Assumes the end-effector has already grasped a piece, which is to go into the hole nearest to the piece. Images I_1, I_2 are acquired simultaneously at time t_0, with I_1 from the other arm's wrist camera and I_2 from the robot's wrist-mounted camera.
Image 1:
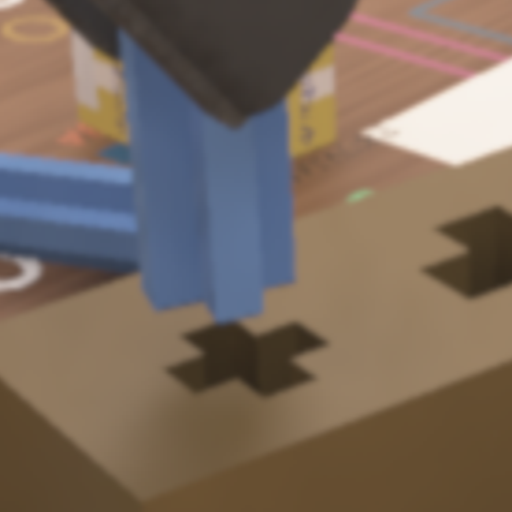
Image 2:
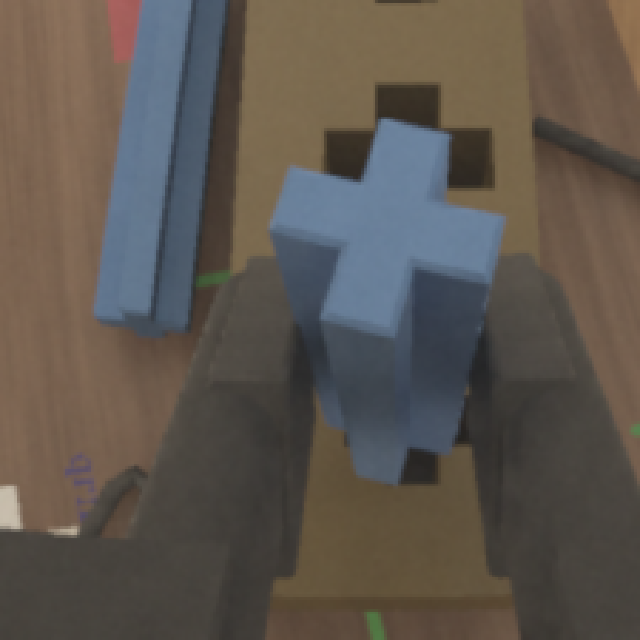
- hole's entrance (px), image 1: (246, 356)
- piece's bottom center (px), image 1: (218, 289)
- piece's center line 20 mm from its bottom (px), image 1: (209, 146)
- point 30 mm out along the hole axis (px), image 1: (236, 144)
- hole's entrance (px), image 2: (411, 421)
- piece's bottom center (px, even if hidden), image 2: (393, 422)
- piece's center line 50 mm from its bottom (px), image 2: (391, 343)
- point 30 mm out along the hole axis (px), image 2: (415, 380)
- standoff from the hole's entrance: 9.3 mm
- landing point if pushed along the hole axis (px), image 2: (393, 433)
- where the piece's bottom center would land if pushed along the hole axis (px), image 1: (222, 352)
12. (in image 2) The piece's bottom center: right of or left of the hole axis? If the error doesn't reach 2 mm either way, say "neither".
left
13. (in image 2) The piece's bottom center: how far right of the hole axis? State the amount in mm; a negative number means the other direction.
-2.9
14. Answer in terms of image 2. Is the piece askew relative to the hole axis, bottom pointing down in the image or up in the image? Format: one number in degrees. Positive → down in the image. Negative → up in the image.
0
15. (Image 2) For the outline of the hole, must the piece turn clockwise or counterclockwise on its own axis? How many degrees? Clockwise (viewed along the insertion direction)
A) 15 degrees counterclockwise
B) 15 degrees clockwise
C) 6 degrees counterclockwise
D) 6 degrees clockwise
A
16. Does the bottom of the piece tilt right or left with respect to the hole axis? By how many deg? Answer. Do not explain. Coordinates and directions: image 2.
0 degrees
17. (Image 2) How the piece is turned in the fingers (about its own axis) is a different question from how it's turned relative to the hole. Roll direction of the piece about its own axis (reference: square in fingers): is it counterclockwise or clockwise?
clockwise
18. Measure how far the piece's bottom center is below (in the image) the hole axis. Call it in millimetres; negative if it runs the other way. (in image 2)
+2.0
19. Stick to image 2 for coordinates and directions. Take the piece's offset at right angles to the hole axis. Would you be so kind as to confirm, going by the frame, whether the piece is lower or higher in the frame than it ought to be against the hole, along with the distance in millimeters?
Lower, 2.0 mm
